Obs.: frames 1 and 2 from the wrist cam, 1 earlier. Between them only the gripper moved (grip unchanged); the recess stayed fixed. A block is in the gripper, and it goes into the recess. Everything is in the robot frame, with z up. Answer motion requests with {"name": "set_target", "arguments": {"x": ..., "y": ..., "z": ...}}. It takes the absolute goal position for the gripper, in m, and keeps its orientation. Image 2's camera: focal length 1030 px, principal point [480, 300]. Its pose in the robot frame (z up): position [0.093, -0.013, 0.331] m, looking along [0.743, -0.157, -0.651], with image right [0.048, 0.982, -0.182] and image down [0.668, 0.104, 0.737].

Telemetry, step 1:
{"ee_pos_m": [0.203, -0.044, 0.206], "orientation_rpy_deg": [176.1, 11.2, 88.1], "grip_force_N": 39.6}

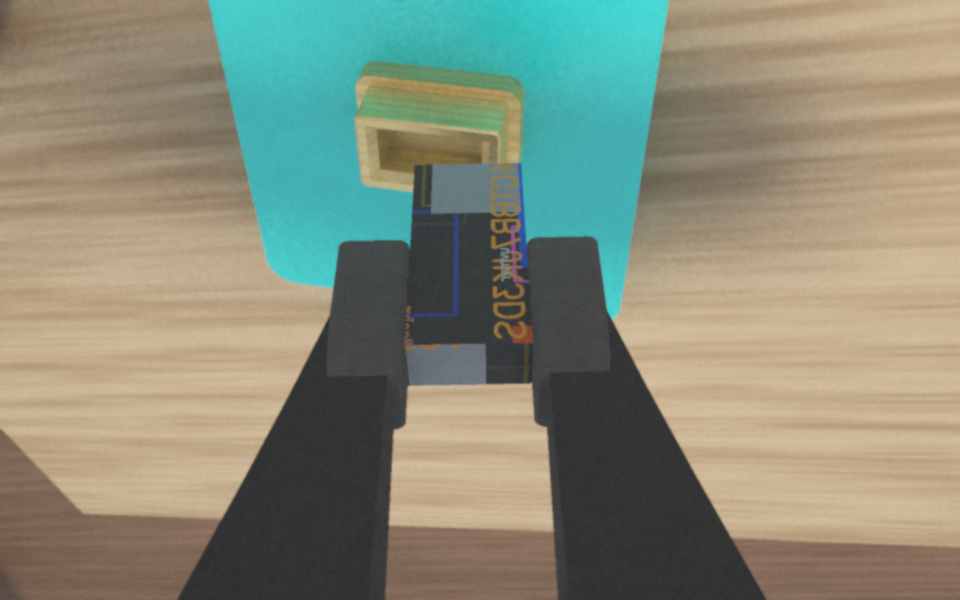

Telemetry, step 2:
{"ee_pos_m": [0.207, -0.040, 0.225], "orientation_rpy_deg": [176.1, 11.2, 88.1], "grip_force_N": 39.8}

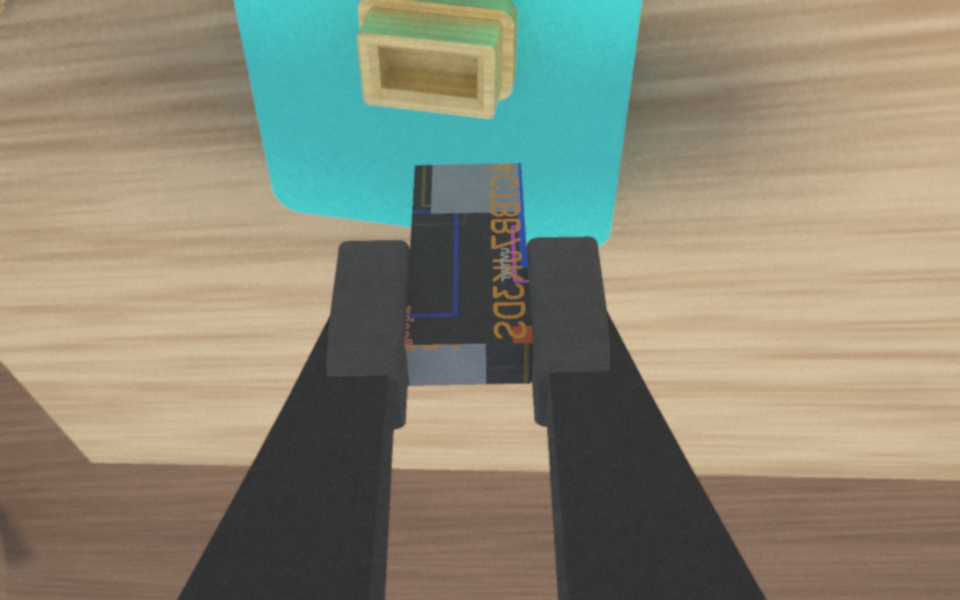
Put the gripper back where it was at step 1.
{"name": "set_target", "arguments": {"x": 0.203, "y": -0.044, "z": 0.206}}
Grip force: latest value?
39.8 N
